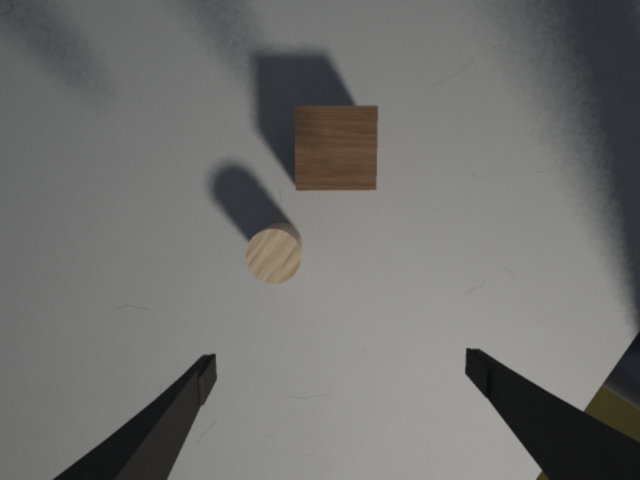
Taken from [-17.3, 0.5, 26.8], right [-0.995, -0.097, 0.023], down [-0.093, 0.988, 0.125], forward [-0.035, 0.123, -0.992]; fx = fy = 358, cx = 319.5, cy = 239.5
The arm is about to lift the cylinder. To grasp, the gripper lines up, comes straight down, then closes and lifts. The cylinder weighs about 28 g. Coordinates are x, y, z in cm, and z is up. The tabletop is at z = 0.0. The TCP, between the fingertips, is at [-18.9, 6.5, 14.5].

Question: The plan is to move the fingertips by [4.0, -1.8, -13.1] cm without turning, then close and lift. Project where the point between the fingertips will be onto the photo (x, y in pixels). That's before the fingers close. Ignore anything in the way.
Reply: [273, 248]

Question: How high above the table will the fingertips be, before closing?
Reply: 1.4 cm

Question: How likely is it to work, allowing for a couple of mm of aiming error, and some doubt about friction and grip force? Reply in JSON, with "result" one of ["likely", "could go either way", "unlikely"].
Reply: {"result": "likely"}

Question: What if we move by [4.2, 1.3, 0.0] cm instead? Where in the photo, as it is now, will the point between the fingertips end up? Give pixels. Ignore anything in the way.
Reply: [222, 386]

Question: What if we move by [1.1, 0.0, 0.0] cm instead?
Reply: [311, 360]

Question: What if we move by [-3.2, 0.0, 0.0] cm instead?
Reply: [427, 370]

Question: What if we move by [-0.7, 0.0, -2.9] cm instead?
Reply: [351, 334]

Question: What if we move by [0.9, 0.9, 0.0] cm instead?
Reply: [314, 384]

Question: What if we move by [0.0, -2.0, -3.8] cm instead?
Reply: [339, 283]

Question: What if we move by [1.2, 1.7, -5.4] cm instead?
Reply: [307, 342]
